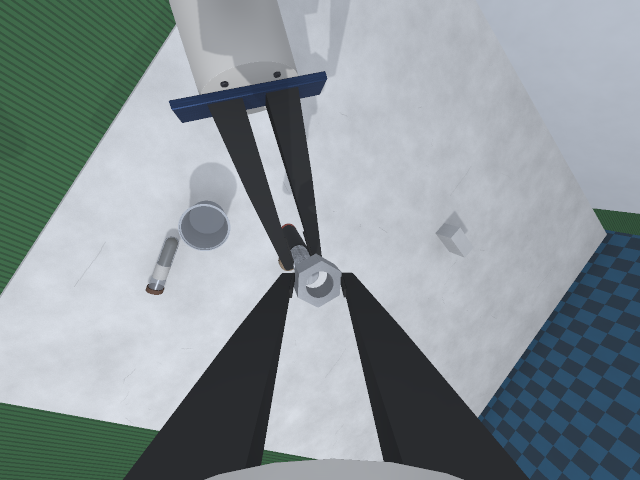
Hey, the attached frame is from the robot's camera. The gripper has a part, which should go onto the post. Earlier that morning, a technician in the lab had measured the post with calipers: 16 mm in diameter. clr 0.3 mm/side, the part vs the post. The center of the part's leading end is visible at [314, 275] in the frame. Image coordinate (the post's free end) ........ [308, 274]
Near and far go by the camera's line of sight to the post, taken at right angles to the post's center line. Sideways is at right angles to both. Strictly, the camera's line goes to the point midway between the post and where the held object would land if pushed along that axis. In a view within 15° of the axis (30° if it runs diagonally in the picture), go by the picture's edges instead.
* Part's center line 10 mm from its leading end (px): [318, 282]
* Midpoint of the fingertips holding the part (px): [317, 275]
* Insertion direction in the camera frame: [-0.20, -0.24, 0.95]
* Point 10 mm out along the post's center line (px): [310, 280]
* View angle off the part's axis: 27°
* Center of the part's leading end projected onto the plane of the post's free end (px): [311, 269]
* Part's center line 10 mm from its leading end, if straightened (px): [317, 282]
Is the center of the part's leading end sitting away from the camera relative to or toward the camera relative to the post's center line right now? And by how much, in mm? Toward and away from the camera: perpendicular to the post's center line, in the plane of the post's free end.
Toward, 2.6 mm
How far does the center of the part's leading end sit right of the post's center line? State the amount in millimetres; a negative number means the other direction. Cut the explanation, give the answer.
3.4
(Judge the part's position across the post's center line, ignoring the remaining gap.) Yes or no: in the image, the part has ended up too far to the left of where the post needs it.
No
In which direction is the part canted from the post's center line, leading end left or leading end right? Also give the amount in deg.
Left, 2°
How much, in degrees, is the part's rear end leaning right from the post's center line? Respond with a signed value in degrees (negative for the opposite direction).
2
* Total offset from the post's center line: 4.3 mm
